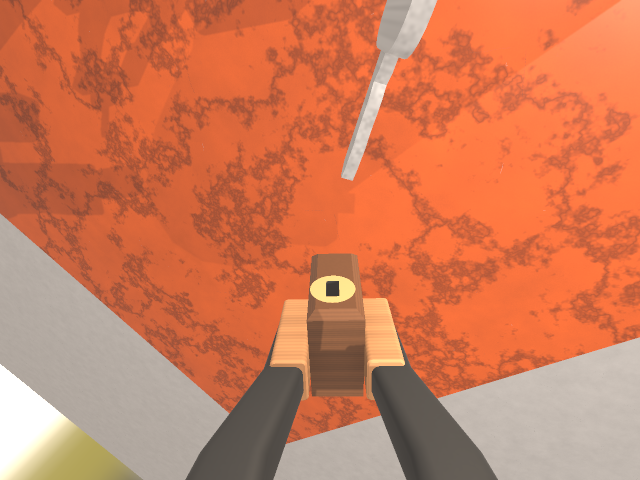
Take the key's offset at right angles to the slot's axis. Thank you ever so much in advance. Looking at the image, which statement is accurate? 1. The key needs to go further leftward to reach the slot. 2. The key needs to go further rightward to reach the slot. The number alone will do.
1
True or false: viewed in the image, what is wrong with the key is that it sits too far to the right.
True
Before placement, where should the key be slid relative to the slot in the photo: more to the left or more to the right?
It should be slid more to the left.
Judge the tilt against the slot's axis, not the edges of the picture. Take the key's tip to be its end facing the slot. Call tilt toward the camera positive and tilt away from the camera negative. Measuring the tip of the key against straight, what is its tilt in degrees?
-2°
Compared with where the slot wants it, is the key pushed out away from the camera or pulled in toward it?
Pushed out
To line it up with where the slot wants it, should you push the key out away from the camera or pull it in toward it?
Pull in
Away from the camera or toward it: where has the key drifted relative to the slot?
Away from it
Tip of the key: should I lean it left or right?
Right.
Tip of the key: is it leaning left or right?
Left.
